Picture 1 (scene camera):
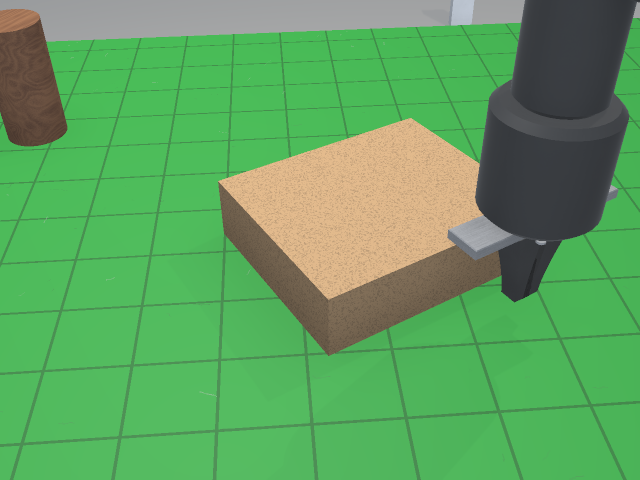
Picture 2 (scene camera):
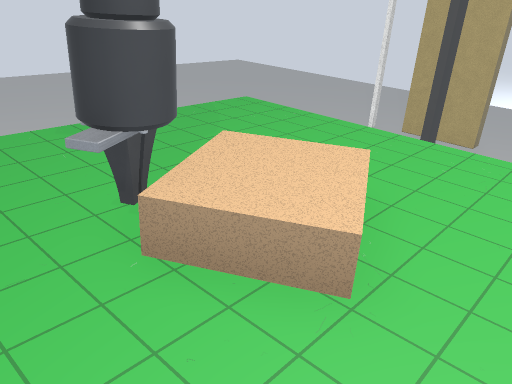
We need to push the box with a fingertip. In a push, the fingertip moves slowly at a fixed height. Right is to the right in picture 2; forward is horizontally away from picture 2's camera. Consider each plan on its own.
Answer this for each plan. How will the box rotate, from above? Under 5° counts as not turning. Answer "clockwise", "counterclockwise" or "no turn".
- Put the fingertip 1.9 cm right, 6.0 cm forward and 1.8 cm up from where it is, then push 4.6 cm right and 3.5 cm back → no turn
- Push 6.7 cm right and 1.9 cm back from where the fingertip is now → counterclockwise
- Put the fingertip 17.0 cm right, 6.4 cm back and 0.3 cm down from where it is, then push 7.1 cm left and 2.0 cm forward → clockwise
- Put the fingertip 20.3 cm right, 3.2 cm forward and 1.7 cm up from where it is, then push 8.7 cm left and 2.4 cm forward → counterclockwise
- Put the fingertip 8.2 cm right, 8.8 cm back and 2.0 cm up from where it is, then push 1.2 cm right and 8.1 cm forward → no turn
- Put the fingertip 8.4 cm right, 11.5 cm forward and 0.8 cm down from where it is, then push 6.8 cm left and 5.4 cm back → counterclockwise
